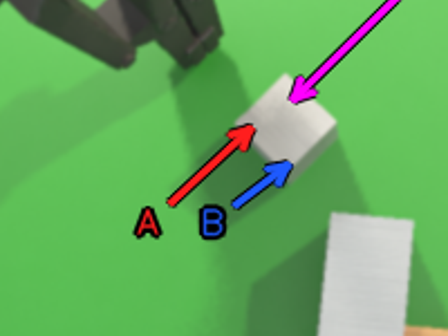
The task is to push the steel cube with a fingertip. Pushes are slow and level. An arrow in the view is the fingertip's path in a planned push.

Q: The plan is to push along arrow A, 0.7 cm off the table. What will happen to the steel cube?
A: It slides, and turns clockwise by about 25° (seen from above).
